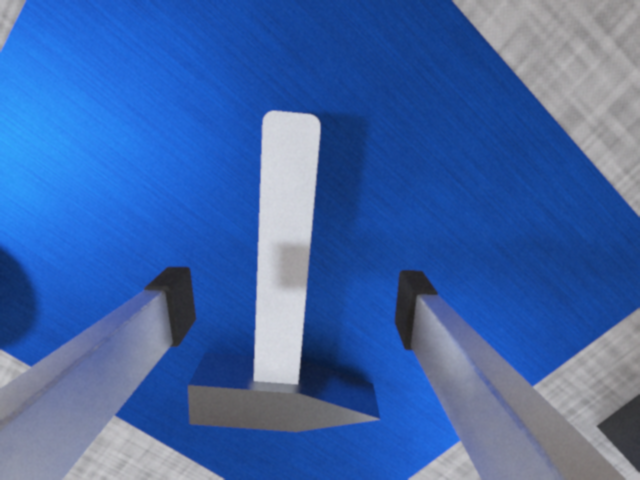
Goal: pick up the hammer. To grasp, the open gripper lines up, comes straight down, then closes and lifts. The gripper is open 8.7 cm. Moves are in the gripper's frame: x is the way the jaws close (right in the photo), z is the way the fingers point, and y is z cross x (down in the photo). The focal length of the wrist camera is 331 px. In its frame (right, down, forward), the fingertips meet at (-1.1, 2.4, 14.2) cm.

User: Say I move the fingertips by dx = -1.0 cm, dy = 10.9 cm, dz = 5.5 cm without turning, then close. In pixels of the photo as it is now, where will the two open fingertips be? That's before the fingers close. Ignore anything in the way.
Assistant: (225, 396) and (351, 398)

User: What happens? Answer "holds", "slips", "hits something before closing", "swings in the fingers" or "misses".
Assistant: hits something before closing
